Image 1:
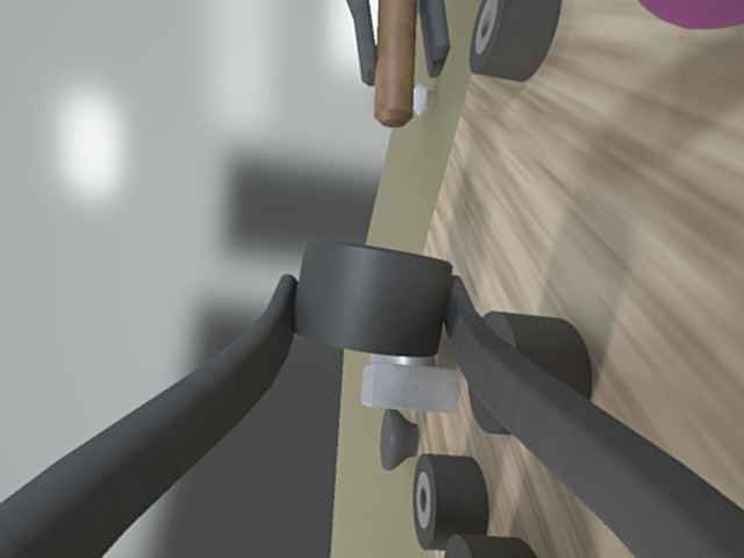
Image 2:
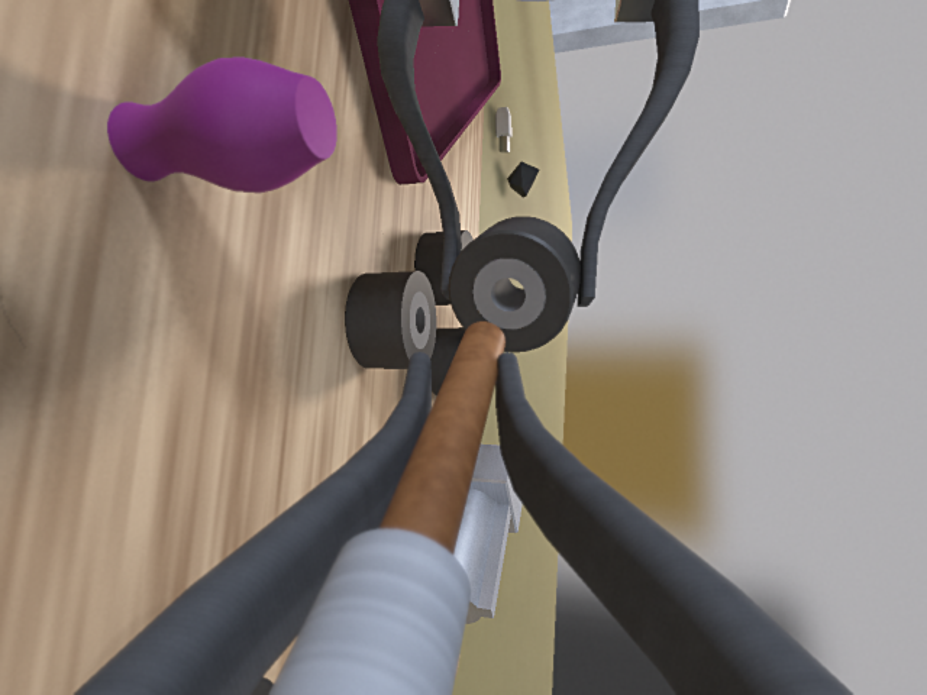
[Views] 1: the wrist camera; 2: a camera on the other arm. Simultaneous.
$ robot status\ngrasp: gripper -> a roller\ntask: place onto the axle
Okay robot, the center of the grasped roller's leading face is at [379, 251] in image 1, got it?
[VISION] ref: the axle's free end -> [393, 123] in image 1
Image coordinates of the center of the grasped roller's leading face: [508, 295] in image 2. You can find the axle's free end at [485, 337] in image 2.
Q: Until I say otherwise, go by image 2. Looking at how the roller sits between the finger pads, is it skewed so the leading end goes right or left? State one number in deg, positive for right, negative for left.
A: -9

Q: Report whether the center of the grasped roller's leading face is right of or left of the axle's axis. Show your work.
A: Leading end at [508, 295], axle at [485, 337]
Gap along the axis ≈ 31.3 mm
Pushed straight on, it lands at [495, 339]
Its miss has a component of 9.9 px right
Scale that way ≈ 4.35 px/mm
Offset = 9.9 / 4.35 = 2.3 mm
So: right
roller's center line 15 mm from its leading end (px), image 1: [369, 311]
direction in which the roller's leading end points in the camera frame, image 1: [0.16, -0.99, -0.02]
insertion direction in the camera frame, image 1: [0.03, -1.00, -0.02]
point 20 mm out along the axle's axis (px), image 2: [495, 307]
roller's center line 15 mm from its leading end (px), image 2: [519, 279]
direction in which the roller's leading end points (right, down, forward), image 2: [-0.30, 0.40, -0.87]
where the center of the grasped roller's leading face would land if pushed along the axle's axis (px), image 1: [383, 123]
